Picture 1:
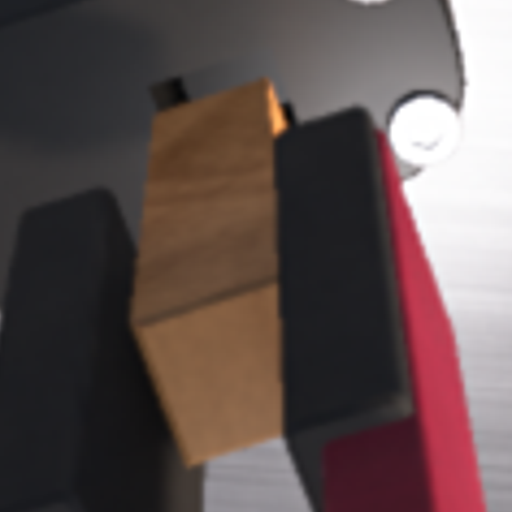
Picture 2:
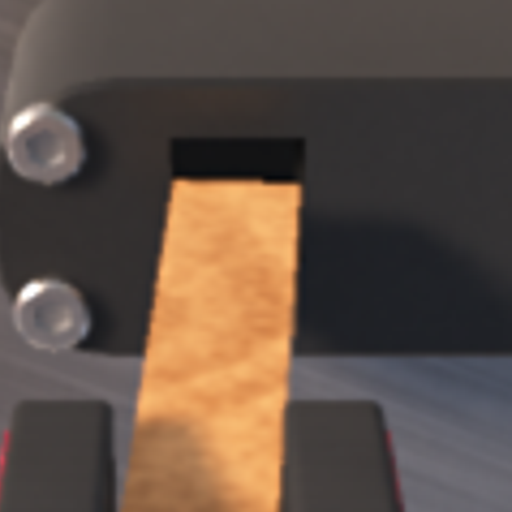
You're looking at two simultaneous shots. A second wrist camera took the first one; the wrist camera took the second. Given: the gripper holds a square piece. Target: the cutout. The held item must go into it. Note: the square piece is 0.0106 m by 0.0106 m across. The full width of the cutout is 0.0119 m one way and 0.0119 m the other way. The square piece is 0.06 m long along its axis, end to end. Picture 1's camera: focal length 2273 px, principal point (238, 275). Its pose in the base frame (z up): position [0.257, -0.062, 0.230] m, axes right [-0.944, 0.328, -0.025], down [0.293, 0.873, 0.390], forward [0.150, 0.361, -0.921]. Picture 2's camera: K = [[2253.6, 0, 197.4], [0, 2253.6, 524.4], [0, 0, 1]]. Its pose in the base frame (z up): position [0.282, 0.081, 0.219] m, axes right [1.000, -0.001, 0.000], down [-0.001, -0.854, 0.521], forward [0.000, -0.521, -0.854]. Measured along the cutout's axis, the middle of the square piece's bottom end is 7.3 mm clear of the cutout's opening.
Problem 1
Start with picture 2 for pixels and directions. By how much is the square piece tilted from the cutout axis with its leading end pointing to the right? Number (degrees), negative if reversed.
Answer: 4

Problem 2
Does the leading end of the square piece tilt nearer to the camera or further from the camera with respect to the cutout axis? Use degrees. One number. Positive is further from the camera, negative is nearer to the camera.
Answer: -5

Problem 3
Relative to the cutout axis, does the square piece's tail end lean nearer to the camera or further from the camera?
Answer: Further
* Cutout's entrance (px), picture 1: (230, 124)
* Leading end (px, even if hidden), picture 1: (230, 149)
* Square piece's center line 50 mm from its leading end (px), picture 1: (235, 323)
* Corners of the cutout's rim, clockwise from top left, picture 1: (148, 85), (271, 46), (312, 162), (191, 199)
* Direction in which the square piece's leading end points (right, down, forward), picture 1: [-0.01, -0.29, 0.96]
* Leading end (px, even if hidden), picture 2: (236, 235)
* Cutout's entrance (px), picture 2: (237, 200)
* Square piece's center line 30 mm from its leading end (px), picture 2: (215, 427)
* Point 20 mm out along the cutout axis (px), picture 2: (241, 298)
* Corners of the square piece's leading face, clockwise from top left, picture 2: (181, 184), (293, 187), (290, 285), (182, 281)
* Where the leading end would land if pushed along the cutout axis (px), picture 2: (235, 201)
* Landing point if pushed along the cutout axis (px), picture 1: (232, 122)
